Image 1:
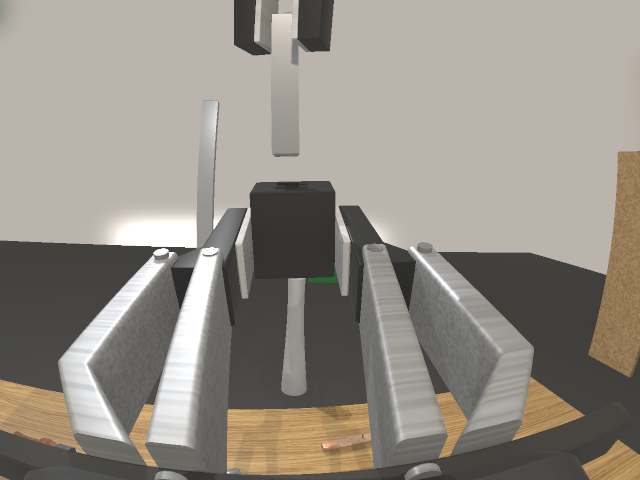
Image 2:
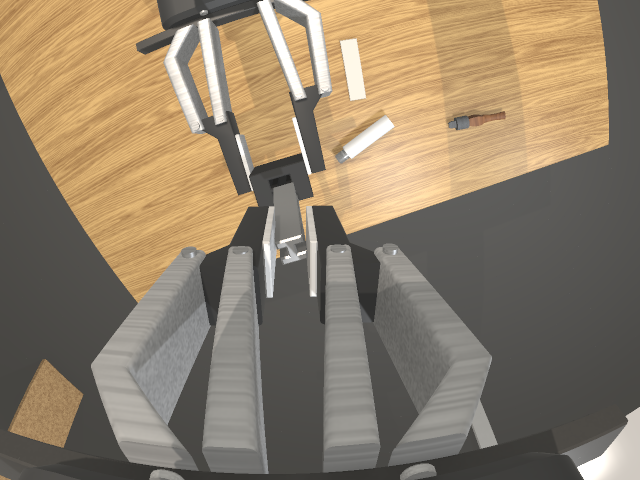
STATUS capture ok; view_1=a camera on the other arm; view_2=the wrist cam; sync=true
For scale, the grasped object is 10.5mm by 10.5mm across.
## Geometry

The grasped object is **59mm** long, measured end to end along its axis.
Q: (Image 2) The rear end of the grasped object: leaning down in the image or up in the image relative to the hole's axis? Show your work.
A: Leading end at (286, 193)
50 mm back along its center line: (290, 239)
If it were straight, that would be at (284, 222)
The difference has a component of 17.1 px down in the image
At about 2.39 px/mm, that's 17.1 / 2.39 = 7.2 mm
Its rear end leans asin(7.2 / 50) = 8° that way, so its leading end points up in the image
So: Down

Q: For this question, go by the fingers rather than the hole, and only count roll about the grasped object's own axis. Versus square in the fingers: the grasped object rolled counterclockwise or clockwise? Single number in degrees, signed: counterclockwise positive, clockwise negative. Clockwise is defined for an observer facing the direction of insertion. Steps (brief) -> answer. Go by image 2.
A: Across its leading end, its midline runs from (277, 195) to (294, 191)
Square in the fingers, that would run from (277, 193) to (294, 193)
So it's rolled about 15° counterclockwise
So: 15

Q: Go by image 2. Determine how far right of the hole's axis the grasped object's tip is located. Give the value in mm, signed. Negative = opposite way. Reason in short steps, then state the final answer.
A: Leading end at (286, 193), hole at (281, 187)
Gap along the axis ≈ 11.7 mm
Pushed straight in, it lands at (286, 188)
Its miss has a component of 4.5 px right
Scale that way ≈ 1.79 px/mm
Offset = 4.5 / 1.79 = 2.5 mm
So: 2.5

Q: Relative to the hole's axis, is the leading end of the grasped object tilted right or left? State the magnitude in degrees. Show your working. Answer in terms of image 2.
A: Leading end at (286, 193)
50 mm back along its center line: (290, 239)
If it were straight, that would be at (284, 222)
The difference has a component of 5.6 px right
At about 2.53 px/mm, that's 5.6 / 2.53 = 2.2 mm
Its rear end leans asin(2.2 / 50) = 3° that way, so its leading end points left
So: Left, 3 degrees

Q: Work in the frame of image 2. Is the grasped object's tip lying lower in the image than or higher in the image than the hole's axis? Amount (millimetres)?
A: Lower, 0.7 mm

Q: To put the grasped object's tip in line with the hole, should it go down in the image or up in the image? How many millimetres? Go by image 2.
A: Up, 0.7 mm
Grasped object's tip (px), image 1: (286, 156)
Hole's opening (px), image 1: (292, 185)
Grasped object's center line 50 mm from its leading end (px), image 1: (285, 36)
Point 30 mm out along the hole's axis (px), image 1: (291, 109)
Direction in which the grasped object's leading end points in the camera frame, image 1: [0.02, 0.98, 0.18]
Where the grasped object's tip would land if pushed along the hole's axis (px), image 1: (286, 185)
